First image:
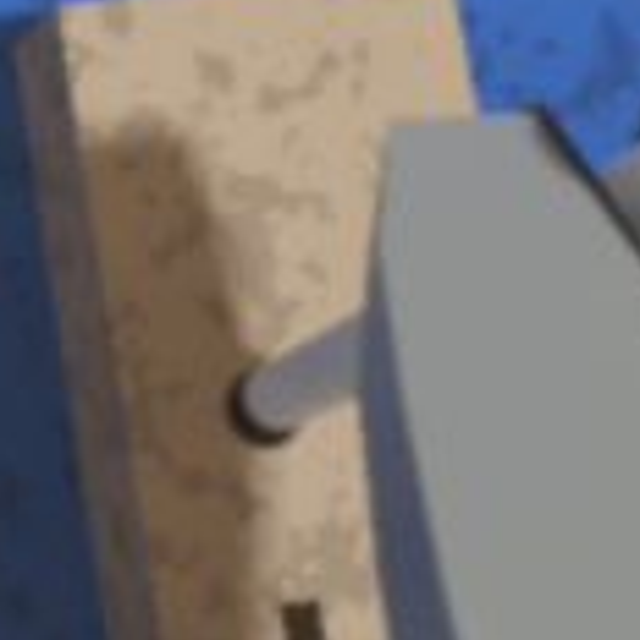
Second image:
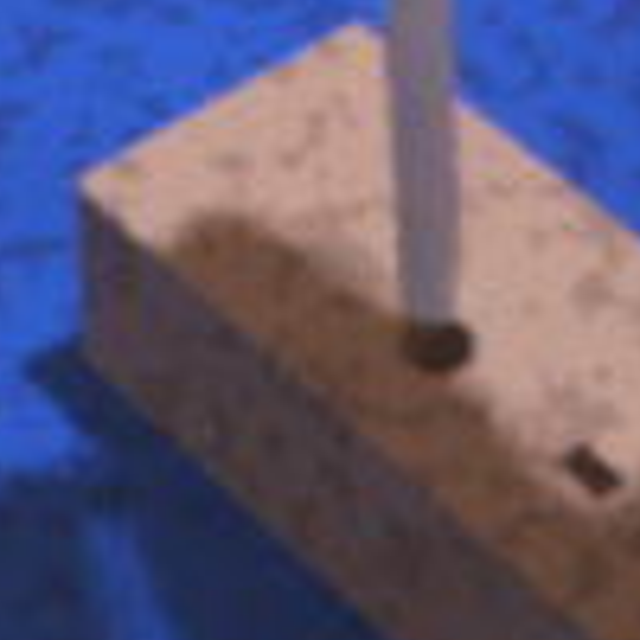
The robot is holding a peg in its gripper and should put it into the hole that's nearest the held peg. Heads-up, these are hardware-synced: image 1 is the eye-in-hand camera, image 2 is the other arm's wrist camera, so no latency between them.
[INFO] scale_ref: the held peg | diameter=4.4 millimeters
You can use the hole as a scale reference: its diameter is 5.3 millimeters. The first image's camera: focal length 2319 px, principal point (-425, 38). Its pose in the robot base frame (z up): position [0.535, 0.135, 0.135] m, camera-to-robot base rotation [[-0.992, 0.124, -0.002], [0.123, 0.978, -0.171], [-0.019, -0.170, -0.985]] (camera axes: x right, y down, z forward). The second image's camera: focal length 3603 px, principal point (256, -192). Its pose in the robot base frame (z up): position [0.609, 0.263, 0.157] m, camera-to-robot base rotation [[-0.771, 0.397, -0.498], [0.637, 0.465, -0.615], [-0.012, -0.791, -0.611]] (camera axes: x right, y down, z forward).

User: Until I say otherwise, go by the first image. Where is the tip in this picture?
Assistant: (278, 396)
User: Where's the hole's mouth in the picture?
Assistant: (265, 408)
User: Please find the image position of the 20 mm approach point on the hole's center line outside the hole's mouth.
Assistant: (360, 403)
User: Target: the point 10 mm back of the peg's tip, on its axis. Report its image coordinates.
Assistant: (325, 372)
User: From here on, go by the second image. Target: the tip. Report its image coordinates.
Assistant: (433, 303)
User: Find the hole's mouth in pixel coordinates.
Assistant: (438, 344)
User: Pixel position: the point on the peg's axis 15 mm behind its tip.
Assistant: (422, 122)
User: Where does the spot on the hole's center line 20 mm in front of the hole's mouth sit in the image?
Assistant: (444, 125)
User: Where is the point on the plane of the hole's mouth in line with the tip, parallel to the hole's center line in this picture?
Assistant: (432, 338)
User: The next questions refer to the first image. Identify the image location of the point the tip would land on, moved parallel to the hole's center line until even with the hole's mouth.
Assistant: (264, 397)
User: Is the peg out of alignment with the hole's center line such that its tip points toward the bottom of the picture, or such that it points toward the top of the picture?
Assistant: down
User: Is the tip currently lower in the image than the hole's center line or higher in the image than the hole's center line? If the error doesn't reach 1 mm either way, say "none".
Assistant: none
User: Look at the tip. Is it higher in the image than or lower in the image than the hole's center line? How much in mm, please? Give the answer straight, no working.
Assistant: 0.7 mm higher
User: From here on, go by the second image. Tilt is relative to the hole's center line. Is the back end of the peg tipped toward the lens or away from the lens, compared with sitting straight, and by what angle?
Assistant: Away from the lens, 7°
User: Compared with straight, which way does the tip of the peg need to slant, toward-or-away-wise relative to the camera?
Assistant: Away from the camera
